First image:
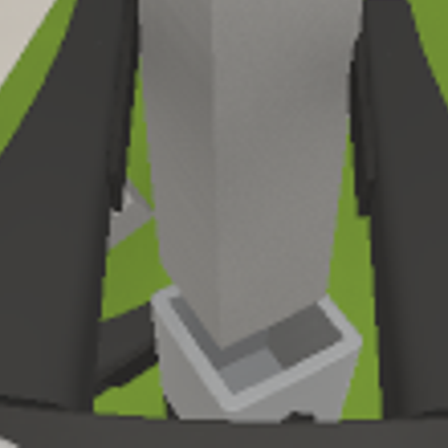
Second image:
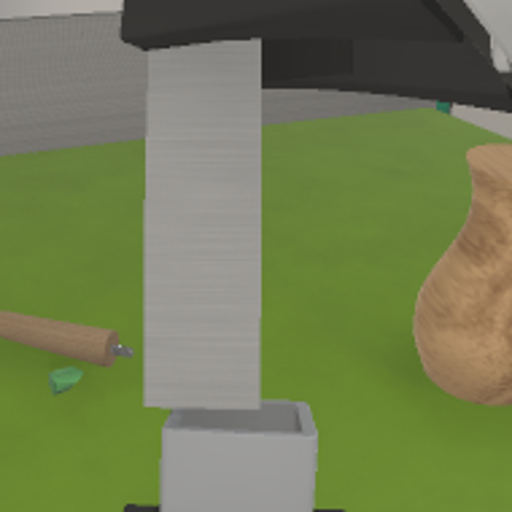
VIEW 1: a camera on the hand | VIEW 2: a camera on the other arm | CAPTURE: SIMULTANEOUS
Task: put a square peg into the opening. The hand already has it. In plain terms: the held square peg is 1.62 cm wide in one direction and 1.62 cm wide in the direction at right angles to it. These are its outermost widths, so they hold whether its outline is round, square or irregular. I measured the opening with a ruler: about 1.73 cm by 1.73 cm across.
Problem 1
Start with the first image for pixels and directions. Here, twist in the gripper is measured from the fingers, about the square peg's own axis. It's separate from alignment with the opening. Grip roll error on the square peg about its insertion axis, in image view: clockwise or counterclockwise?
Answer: counterclockwise
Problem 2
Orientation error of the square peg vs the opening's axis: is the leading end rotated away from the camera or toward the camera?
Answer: Toward
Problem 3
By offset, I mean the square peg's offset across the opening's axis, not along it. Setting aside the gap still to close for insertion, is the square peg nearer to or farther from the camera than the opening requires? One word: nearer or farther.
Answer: farther
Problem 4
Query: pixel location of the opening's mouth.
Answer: (255, 320)
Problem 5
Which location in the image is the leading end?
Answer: (242, 281)
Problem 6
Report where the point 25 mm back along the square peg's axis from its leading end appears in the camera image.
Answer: (242, 190)
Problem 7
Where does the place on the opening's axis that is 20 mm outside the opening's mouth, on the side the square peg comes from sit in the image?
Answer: (260, 260)
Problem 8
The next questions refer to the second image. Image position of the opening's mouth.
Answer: (241, 414)
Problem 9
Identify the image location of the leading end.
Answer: (205, 396)
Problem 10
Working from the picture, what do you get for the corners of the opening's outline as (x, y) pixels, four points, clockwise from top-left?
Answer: (189, 398), (296, 403), (303, 432), (177, 426)
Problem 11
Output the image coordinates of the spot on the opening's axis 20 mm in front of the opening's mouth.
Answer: (247, 283)
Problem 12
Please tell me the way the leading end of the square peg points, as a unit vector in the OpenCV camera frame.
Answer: [-0.01, 0.99, -0.11]
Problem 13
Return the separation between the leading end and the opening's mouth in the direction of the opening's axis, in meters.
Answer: 0.0023
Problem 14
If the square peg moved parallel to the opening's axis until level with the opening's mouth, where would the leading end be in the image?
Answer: (204, 410)
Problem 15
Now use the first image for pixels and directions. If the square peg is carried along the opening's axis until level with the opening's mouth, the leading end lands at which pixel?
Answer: (241, 287)
